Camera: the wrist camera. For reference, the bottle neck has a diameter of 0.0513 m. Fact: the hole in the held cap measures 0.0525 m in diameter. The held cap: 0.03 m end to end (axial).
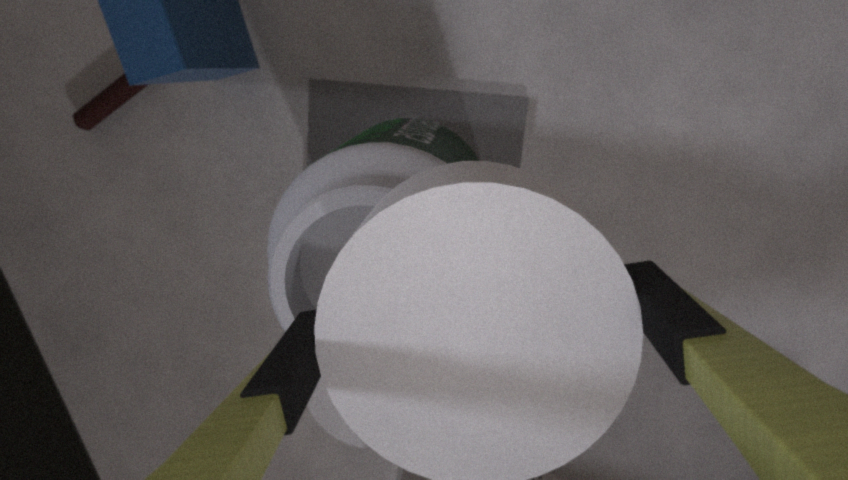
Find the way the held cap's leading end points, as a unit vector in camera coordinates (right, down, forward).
[0.07, -0.25, 0.97]
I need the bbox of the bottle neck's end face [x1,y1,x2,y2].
[271, 190, 467, 377]
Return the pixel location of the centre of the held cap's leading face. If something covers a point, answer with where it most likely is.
(473, 288)
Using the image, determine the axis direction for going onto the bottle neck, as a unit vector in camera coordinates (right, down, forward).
[0.07, -0.28, 0.96]
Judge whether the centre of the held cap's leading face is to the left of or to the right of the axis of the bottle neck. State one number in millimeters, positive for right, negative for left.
24
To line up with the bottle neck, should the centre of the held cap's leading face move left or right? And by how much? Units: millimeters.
24 mm left
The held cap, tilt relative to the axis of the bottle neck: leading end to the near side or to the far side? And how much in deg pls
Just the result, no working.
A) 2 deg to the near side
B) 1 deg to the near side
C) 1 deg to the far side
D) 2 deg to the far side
D
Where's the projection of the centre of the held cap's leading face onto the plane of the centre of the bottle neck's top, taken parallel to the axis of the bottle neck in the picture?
(473, 271)
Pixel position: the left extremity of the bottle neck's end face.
(271, 265)
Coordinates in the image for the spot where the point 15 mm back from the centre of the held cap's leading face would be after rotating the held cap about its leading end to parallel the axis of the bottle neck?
(473, 315)
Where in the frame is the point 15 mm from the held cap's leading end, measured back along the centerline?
(474, 313)
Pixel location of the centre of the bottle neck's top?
(368, 288)
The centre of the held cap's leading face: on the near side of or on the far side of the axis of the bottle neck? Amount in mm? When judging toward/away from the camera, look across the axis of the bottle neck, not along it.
10 mm to the near side
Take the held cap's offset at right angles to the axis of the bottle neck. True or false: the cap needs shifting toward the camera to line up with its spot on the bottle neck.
False
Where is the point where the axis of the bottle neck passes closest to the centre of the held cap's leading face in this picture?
(359, 306)
